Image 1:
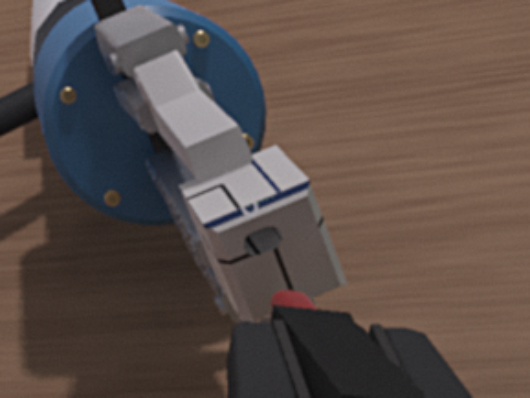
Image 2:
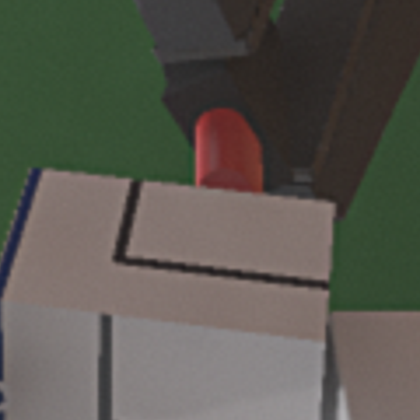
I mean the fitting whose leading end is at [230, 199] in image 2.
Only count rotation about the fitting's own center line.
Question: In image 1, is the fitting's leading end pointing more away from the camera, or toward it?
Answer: away

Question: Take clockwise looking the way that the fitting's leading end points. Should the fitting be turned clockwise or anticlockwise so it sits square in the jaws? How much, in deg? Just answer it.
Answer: anticlockwise, 6°

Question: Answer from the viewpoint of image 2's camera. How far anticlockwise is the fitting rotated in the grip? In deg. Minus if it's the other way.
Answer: 6
